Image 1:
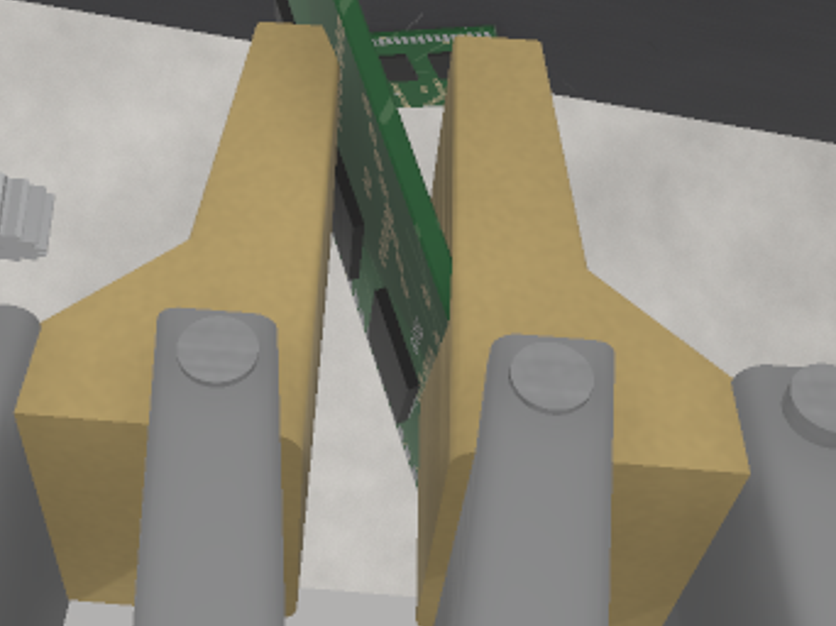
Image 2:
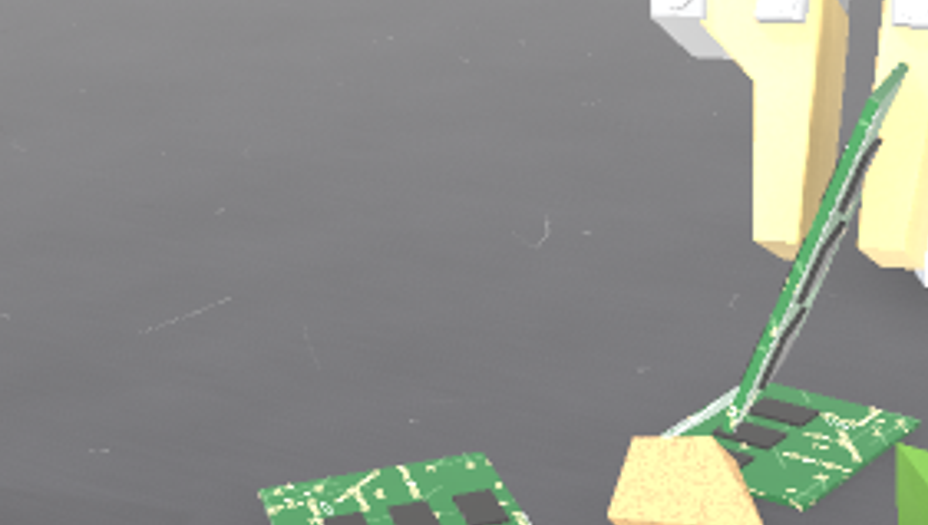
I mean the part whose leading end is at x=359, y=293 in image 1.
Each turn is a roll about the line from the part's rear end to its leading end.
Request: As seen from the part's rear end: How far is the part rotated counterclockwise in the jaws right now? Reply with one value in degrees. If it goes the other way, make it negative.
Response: 22
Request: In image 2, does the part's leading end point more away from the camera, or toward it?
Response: Toward
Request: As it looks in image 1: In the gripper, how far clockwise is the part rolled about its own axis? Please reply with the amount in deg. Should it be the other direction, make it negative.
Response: -22
